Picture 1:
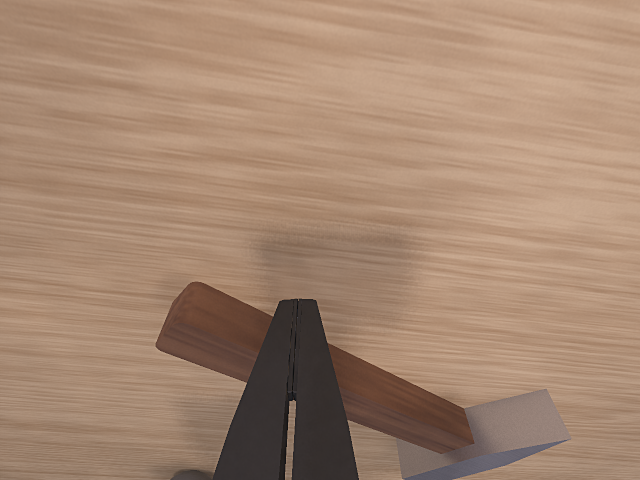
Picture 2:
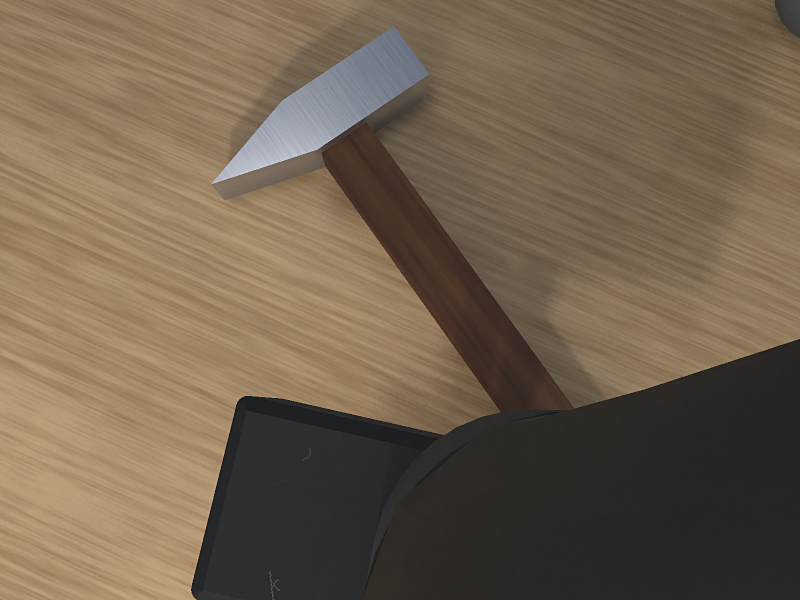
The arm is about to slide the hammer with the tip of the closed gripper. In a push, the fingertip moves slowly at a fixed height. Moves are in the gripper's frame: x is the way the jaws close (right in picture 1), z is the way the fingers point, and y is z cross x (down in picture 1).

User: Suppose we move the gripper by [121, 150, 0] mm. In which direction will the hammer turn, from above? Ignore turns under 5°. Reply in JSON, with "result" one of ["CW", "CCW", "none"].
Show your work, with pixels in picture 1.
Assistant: The push goes from [298, 303] to [511, 453].
In picture 1, it goes mostly right.
The center of mass is at [451, 438]. Projected to the push's height, it's at [453, 445].
The push's line passes above the center of mass.
Pushing right, above the center of mass, turns it clockwise.
Answer: {"result": "CW"}
